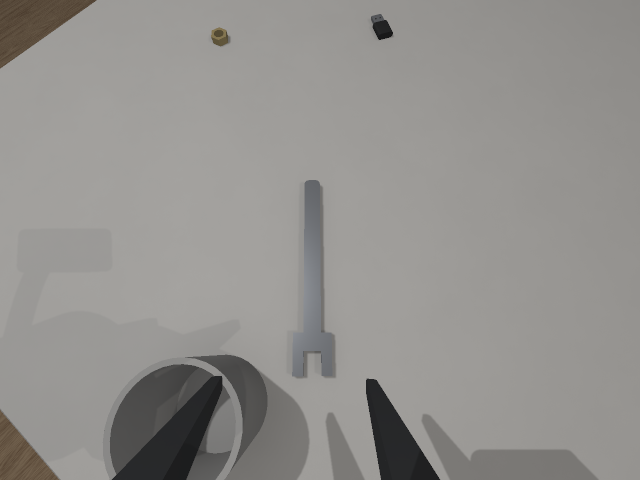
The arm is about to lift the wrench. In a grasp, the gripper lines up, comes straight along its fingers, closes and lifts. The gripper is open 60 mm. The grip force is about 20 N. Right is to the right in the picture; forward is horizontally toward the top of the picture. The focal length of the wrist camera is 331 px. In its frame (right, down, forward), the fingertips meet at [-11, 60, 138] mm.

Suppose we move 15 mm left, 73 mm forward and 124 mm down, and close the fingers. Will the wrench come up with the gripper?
Yes
